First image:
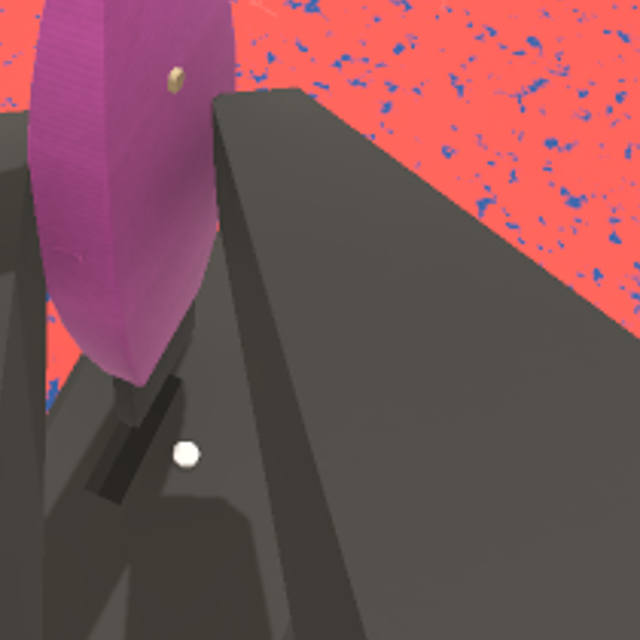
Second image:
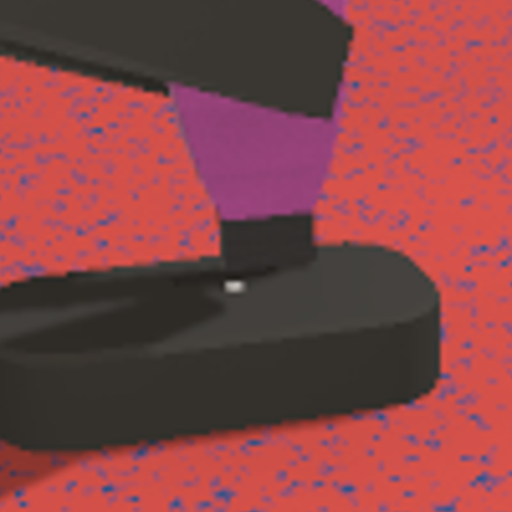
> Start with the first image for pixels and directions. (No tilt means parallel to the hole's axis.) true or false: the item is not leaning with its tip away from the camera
true
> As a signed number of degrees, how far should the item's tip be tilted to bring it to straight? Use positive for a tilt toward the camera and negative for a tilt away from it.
-1.8°
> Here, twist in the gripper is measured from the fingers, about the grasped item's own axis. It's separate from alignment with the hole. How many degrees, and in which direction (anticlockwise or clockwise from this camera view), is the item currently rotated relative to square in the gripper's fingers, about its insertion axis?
30.8°, clockwise
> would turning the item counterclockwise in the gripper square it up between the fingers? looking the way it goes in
yes
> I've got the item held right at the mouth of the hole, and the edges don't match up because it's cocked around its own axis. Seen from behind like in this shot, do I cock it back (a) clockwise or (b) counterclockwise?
b
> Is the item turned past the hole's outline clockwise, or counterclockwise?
clockwise
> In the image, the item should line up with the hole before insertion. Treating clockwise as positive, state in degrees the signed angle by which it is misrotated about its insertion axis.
+2.2°
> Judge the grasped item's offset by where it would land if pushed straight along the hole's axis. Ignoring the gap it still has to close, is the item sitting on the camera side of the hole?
No
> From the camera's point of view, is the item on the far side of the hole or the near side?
The far side
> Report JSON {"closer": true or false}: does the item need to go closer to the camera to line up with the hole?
{"closer": true}
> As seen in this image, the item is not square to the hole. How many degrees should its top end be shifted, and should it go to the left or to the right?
7.3 degrees, to the right
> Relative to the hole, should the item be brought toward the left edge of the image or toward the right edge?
It should be brought toward the left edge.
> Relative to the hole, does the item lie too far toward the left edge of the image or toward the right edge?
It lies too far toward the right edge.
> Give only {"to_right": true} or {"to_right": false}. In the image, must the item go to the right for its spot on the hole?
{"to_right": false}
